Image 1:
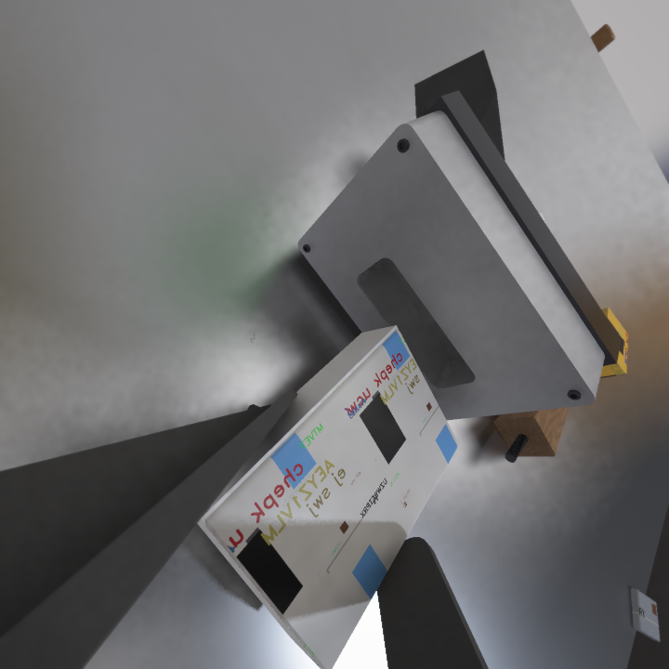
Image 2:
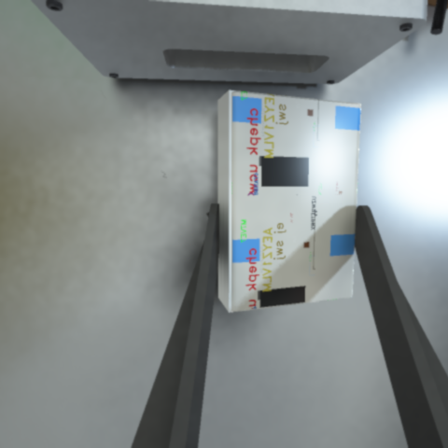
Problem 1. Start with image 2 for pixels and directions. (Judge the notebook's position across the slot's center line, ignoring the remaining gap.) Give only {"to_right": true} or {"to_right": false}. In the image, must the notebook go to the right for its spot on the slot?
{"to_right": false}

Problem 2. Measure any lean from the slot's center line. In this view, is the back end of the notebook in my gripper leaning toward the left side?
Yes

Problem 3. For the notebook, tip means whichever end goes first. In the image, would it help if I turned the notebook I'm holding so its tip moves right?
No

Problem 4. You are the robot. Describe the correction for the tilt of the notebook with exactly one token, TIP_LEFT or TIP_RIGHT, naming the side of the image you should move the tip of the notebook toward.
TIP_LEFT

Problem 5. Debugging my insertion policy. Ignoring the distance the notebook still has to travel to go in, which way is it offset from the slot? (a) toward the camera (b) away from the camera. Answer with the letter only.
b

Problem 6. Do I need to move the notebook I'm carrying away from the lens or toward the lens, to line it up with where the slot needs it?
I need to move it toward the lens.

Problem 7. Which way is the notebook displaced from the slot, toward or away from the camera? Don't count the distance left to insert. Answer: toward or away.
away
